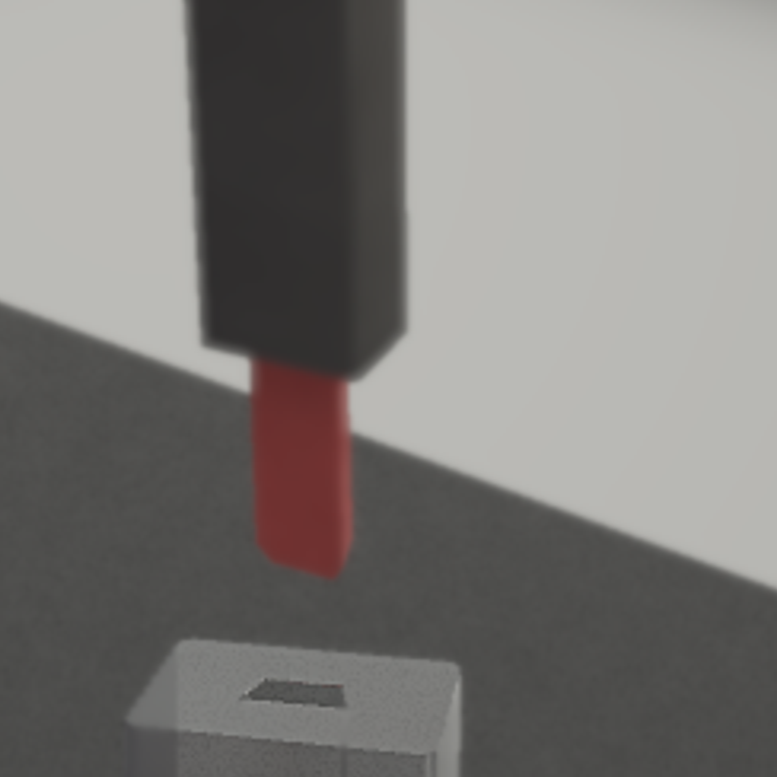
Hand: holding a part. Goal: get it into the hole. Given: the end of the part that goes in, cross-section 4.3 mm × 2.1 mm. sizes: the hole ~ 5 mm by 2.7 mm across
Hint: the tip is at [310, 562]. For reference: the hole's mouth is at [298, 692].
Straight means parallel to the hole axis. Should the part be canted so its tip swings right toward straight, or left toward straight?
Left
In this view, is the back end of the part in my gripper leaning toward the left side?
Yes
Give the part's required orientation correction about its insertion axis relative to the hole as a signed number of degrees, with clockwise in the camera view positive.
-17°
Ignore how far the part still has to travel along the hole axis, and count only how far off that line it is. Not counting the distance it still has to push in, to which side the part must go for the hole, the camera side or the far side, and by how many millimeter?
To the far side, 1.6 mm.
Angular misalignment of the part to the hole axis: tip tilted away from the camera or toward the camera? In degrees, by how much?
17° away
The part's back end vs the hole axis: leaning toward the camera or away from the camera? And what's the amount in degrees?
17° toward
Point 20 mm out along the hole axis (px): [303, 261]
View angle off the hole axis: 69°
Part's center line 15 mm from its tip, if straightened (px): [314, 230]
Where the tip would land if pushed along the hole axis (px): [308, 706]
